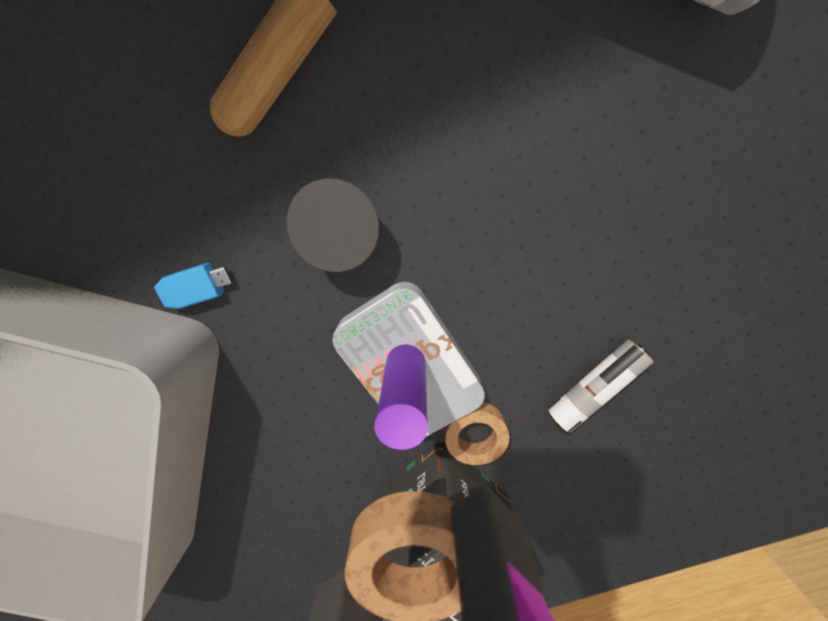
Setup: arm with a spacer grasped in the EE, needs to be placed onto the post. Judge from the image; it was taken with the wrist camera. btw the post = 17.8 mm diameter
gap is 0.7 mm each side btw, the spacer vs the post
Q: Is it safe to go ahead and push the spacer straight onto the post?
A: No. Shift the spacer 5.2 mm left and 4.9 mm to the near side. Then guide it straight on.

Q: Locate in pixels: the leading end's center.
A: (414, 539)

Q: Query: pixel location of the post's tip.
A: (401, 427)

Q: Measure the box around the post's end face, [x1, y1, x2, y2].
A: [374, 404, 427, 449]

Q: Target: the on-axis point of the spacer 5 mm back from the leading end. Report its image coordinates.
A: (414, 558)

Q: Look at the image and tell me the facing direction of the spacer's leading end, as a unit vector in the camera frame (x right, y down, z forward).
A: [0.01, -0.34, 0.94]

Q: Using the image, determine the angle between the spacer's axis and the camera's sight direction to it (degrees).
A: 50

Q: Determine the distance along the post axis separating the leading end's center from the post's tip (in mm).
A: 38.4

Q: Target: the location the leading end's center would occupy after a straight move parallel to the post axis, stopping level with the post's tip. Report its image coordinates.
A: (415, 440)

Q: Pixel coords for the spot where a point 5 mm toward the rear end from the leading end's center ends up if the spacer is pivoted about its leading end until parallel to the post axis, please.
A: (414, 558)
